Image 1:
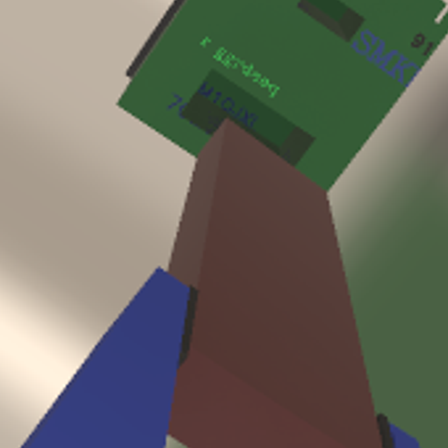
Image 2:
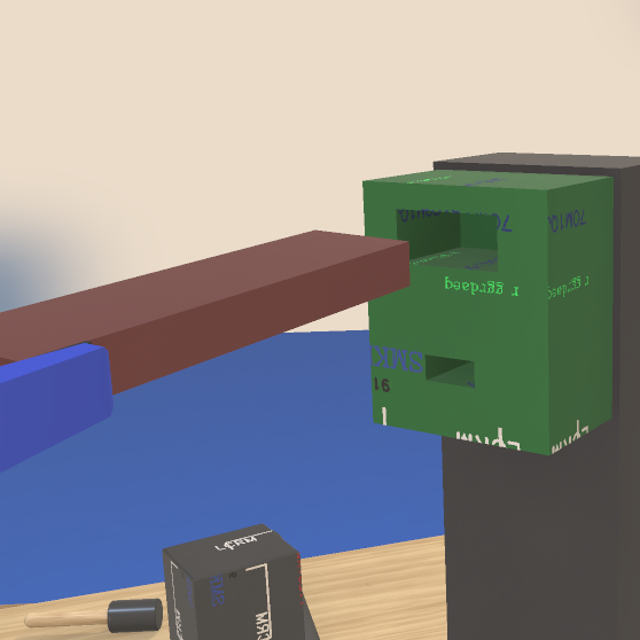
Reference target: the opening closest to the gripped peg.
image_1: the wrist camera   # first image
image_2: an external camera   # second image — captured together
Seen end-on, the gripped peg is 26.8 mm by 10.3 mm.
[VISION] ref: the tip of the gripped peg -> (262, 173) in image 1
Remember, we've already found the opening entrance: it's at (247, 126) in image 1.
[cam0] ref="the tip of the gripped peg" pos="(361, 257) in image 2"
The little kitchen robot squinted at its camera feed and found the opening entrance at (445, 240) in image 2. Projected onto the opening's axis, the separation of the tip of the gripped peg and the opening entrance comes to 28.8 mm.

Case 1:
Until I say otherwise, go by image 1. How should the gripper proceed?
Swing the gripped peg's tail end 2.7 deg away from the camera, pivoting on its leading end. Twist it 2.3 deg counterclockwise, as seen from its tail end. Shift the gripped peg 3.5 mm left and 1.9 mm towards the camera. Then push it straight in.
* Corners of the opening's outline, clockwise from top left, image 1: (212, 68), (315, 138), (282, 183), (179, 114)
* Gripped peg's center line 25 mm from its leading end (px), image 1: (262, 211)
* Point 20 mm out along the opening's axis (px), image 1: (246, 152)
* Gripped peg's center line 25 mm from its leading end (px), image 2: (291, 279)
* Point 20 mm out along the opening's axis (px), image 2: (398, 251)
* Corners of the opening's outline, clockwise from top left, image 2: (396, 208), (497, 215), (498, 272), (398, 263)
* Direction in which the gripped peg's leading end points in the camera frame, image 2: [0.49, -0.24, 0.84]
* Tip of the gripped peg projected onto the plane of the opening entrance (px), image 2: (433, 240)
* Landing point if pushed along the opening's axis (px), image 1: (262, 134)

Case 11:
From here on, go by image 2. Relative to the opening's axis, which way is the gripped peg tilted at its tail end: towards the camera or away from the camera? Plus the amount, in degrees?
1.2 deg towards
